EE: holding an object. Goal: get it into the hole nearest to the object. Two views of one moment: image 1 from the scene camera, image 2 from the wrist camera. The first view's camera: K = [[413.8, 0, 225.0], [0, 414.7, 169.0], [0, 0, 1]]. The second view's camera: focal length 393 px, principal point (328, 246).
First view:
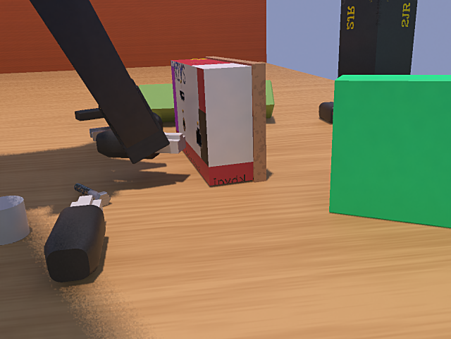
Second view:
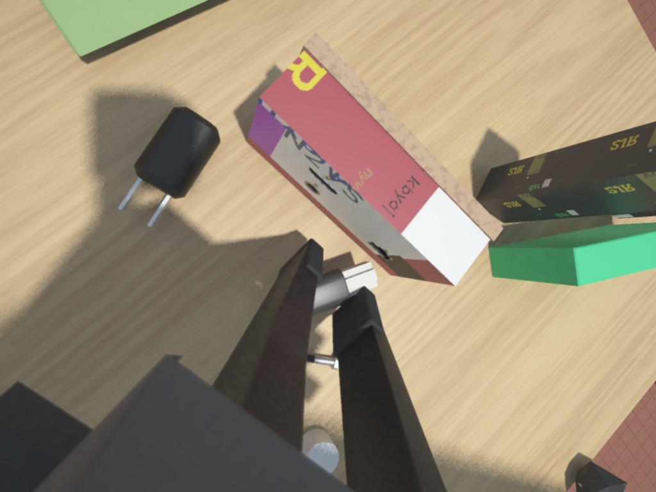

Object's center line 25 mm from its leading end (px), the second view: (322, 291)
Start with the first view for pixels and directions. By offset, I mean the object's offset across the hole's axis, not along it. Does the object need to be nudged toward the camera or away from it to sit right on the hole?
Away from it
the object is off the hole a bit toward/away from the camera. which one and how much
toward, 4 mm
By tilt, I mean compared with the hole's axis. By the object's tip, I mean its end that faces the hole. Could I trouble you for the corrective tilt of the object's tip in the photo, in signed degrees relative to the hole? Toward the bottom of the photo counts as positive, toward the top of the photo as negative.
-7°
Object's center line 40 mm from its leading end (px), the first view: (112, 142)
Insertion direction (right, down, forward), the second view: [0.63, -0.75, 0.18]
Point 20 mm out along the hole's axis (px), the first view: (161, 142)
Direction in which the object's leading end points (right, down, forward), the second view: [0.91, -0.31, 0.26]
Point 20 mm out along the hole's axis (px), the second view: (352, 284)
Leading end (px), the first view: (182, 144)
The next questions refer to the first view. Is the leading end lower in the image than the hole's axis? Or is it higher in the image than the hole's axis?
Lower
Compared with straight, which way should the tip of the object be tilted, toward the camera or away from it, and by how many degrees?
Away from the camera, 30°
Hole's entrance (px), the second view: (379, 250)
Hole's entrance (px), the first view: (198, 138)
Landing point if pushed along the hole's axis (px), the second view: (384, 256)
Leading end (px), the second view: (371, 273)
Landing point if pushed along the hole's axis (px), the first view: (200, 142)
